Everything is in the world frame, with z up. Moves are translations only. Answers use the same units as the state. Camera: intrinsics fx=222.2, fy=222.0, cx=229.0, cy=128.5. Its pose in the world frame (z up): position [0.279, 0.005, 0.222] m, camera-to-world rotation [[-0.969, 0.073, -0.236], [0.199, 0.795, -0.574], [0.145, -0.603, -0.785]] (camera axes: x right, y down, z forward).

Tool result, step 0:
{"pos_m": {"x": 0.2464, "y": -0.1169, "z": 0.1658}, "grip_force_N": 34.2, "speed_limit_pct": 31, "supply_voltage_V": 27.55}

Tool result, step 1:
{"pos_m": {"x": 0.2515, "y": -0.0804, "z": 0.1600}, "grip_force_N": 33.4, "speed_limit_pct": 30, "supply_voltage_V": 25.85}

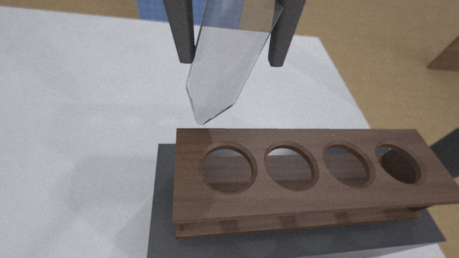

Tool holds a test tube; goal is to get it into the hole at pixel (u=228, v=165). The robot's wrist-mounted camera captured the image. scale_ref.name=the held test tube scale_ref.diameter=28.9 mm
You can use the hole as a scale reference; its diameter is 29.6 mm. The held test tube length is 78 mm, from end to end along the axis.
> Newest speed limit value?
30%
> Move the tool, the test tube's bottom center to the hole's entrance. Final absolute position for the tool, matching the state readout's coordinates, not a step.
{"x": 0.2404, "y": -0.0475, "z": 0.1591}
